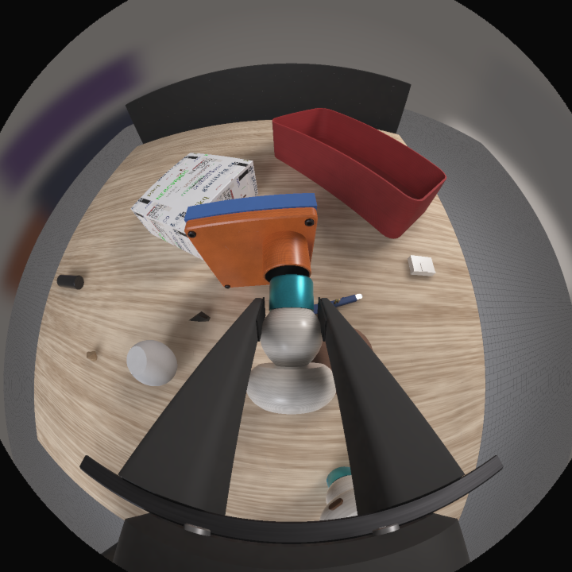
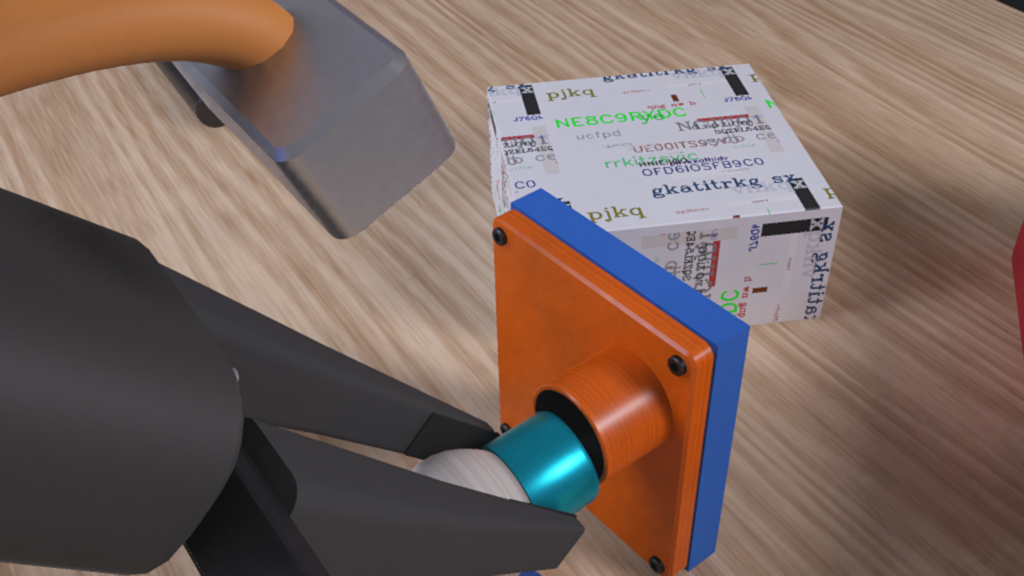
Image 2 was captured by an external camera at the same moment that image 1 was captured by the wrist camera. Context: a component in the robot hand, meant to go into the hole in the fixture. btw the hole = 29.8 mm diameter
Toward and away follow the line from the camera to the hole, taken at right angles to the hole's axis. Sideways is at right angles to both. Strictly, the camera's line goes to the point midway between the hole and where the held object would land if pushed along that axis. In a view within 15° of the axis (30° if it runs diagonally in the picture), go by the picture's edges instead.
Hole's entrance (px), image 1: [287, 276]
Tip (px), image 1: [291, 281]
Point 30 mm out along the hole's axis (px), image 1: [290, 320]
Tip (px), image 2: [568, 453]
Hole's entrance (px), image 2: [568, 436]
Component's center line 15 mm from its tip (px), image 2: [526, 481]
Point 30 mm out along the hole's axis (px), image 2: [485, 488]
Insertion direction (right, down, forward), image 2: [0.78, -0.42, 0.47]
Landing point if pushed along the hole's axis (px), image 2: [574, 450]
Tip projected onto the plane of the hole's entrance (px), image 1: [291, 278]

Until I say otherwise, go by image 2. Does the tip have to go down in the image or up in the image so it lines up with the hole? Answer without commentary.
Up

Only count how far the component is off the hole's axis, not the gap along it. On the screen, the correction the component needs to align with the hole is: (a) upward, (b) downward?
(a) upward

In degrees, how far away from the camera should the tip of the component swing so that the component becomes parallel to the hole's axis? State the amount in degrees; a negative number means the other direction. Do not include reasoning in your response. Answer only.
9

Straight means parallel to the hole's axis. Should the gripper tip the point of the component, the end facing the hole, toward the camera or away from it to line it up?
Away from it

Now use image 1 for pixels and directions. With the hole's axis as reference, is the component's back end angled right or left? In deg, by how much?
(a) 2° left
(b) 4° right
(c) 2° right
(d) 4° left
d

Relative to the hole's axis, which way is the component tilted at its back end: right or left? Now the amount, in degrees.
4° left

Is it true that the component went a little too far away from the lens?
Yes
